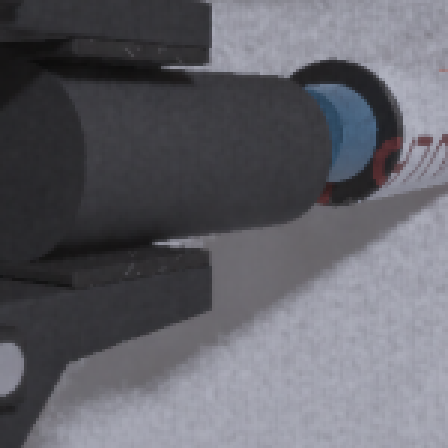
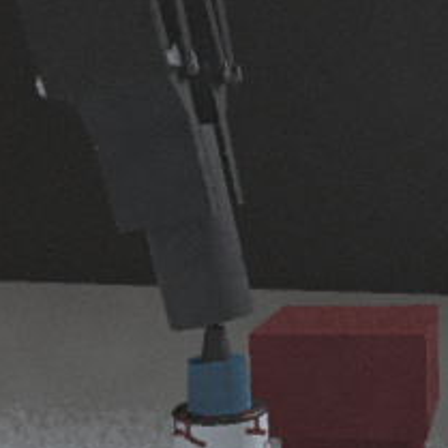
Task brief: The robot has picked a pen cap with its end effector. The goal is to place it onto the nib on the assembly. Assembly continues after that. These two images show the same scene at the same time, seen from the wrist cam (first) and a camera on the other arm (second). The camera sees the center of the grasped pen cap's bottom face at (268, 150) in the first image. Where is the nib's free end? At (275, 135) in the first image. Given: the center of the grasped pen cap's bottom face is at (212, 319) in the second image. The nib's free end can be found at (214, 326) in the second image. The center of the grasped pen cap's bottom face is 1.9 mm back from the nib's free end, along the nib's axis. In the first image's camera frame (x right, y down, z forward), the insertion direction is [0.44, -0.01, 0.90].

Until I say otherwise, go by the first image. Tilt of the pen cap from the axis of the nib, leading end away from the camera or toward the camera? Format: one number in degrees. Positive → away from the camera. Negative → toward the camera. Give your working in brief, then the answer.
If it were straight, the pen cap would be seen about 26° from end-on
It's seen about 36° from end-on
Its back end leans 36 - 26 = 10° away from the camera, so its leading end points toward the camera
Answer: -10
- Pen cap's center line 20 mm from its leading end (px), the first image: (174, 153)
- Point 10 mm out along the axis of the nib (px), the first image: (243, 137)
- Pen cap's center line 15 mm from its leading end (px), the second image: (198, 259)
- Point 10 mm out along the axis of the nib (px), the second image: (212, 286)
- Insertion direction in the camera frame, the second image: [0.03, 0.98, 0.20]
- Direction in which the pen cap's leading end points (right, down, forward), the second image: [0.20, 0.96, 0.17]
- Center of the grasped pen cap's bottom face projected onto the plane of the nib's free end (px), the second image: (212, 327)
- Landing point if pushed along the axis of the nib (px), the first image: (274, 149)
